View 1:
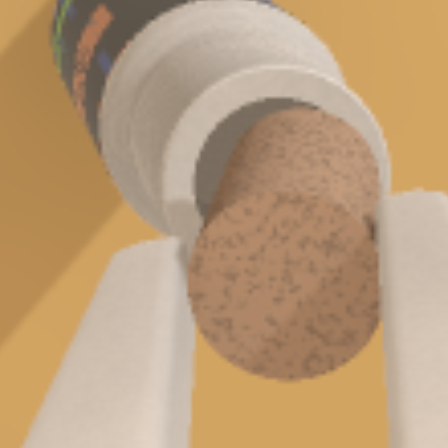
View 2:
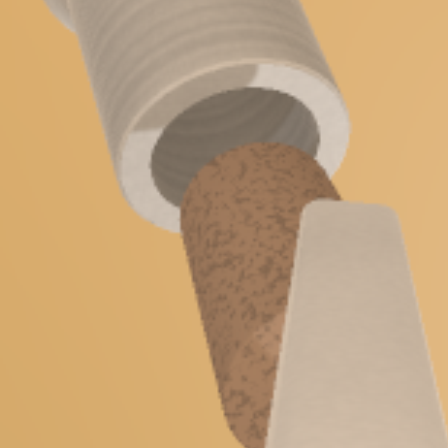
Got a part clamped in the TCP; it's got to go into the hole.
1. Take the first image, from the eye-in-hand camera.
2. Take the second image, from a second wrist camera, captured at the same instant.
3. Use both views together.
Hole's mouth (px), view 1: x=277, y=181
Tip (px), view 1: x=302, y=182
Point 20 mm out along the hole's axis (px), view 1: x=313, y=221
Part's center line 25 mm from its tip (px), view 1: x=288, y=272
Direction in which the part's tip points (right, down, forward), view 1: [0.06, -0.19, 0.98]
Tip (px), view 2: x=257, y=211
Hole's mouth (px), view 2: x=236, y=154
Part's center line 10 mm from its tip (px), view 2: x=279, y=266
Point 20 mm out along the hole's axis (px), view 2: x=289, y=302
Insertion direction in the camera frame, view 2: [-0.30, -0.68, 0.67]
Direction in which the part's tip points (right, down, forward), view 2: [-0.26, -0.48, 0.84]
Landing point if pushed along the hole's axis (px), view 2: x=241, y=165
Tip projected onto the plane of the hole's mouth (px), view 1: x=291, y=170

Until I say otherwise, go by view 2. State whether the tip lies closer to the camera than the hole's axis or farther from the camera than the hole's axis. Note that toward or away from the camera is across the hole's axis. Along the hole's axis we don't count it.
Farther

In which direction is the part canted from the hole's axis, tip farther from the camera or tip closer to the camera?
Farther
